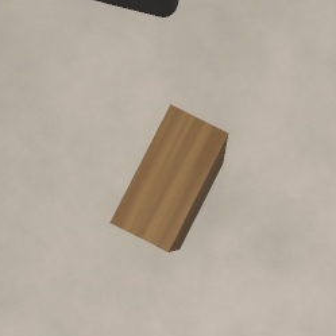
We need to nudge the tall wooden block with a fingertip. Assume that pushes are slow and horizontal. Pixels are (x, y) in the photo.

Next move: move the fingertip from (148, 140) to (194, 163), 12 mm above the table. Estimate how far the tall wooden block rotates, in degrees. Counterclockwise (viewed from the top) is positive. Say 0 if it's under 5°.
-35
